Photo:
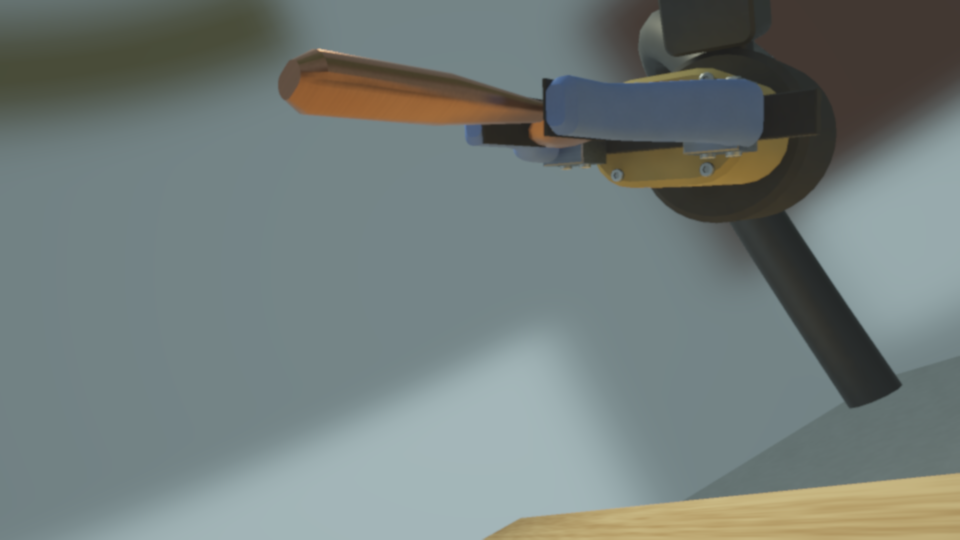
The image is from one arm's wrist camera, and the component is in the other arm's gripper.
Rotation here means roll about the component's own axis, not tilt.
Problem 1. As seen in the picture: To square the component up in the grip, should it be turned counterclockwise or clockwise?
clockwise

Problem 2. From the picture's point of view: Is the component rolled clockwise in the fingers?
no
